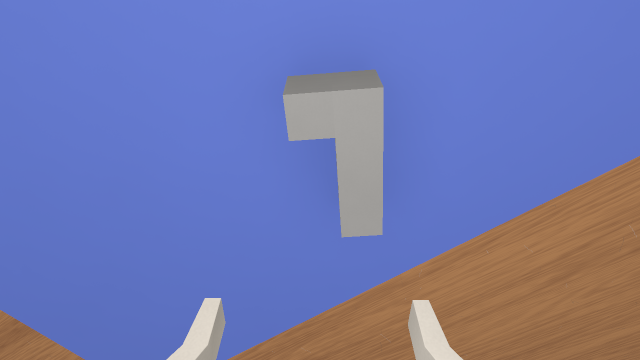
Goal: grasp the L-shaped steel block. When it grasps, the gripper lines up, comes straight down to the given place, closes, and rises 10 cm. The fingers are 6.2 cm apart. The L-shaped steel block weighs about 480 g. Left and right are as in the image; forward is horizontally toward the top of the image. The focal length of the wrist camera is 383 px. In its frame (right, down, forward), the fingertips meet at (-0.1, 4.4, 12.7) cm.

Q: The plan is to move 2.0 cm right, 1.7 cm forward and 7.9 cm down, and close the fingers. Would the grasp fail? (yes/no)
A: no

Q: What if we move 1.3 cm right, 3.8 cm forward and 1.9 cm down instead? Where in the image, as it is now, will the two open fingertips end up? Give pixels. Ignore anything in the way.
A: (261, 182) and (453, 184)

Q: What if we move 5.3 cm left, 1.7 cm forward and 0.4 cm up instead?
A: (35, 282) and (242, 284)

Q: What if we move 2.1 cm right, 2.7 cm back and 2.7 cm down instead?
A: (293, 302) and (437, 304)

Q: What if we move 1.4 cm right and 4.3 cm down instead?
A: (278, 229) and (423, 231)
